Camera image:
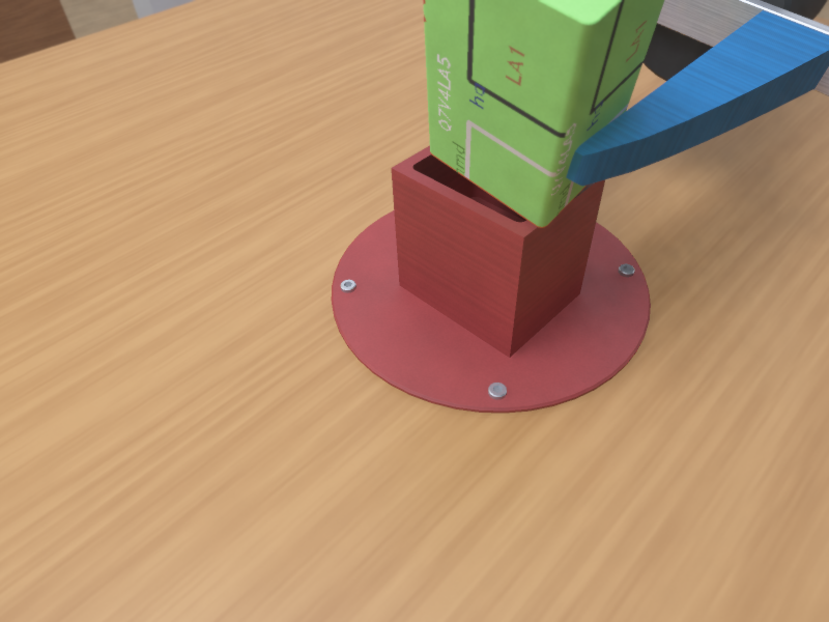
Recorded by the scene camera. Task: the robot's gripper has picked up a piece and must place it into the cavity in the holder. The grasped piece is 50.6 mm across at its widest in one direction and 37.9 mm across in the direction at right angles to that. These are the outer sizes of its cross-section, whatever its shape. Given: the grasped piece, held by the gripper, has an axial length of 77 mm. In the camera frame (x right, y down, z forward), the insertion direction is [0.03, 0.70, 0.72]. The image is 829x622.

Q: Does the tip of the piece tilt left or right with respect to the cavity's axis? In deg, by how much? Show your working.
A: Tip at (517, 156)
50 mm back along its center line: (535, 33)
If it were straight, that would be at (532, 3)
The difference has a component of 4.5 px right
At about 3.61 px/mm, that's 4.5 / 3.61 = 1.2 mm
Its top leans asin(1.2 / 50) = 1° that way, so its tip points left
=> left, 1°
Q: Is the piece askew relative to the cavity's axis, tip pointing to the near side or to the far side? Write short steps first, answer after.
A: If it were straight, the piece would be seen about 59° from end-on
It's seen about 41° from end-on
Its top leans 59 - 41 = 18° to the near side, so its tip points to the far side
=> far side
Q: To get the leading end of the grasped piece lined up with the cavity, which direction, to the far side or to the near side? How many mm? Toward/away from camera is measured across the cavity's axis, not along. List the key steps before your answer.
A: Tip at (517, 156), cavity at (497, 170)
Gap along the axis ≈ 9.2 mm
Pushed straight in, it lands at (515, 179)
Its miss has a component of 7.3 px to the near side
Scale that way ≈ 1.55 px/mm
Offset = 7.3 / 1.55 = 4.7 mm
=> far side, 4.7 mm
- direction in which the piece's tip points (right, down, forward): [0.05, 0.44, 0.89]
